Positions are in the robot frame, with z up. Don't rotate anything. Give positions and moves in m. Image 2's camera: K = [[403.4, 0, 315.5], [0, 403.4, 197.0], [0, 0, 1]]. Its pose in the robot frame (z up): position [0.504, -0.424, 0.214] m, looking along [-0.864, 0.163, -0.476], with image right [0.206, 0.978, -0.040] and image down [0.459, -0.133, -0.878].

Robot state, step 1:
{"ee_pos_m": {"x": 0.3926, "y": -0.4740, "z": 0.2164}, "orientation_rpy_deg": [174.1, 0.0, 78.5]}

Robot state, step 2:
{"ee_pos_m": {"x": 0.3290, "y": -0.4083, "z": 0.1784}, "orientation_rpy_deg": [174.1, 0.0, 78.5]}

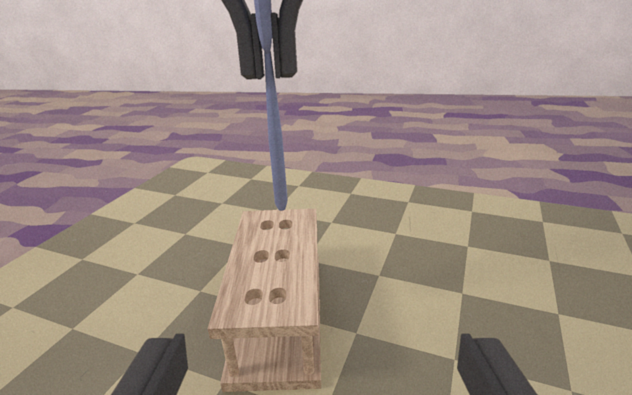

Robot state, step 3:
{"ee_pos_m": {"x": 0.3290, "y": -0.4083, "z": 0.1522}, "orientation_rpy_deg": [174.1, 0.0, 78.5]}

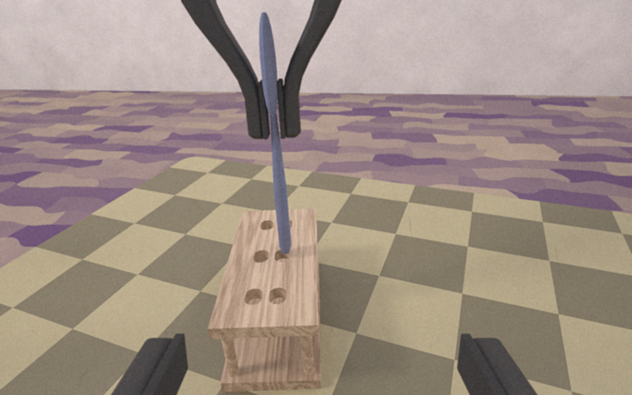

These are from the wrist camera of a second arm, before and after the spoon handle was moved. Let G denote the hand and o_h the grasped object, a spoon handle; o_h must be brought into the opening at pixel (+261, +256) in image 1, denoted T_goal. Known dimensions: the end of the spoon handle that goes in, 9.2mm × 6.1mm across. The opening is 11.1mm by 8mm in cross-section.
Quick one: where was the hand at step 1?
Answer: {"x": 0.3926, "y": -0.4740, "z": 0.2164}

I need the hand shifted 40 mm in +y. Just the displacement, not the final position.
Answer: {"x": 0.0000, "y": 0.0400, "z": 0.0000}
